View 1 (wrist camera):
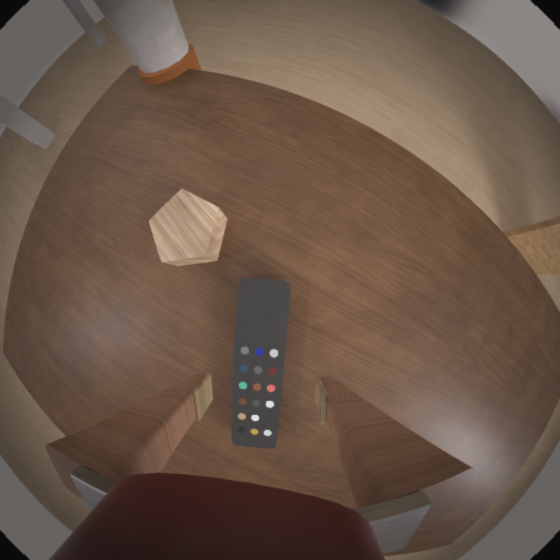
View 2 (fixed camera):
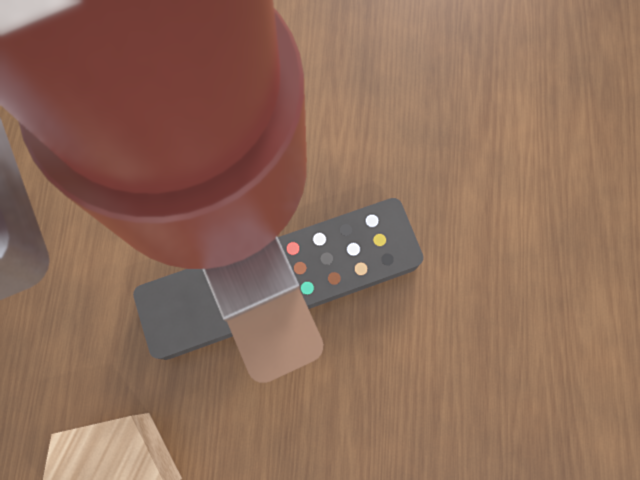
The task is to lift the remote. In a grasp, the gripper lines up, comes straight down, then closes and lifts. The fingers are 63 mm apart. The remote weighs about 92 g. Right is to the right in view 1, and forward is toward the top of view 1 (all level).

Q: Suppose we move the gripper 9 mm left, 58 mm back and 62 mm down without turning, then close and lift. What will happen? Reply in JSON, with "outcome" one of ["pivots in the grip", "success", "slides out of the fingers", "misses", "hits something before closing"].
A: {"outcome": "success"}

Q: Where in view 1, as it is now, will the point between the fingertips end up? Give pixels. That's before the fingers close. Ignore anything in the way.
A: (258, 416)

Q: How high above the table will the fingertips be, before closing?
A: 10 mm

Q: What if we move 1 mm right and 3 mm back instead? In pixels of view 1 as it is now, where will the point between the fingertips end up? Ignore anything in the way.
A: (265, 394)

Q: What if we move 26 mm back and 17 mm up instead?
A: (262, 439)
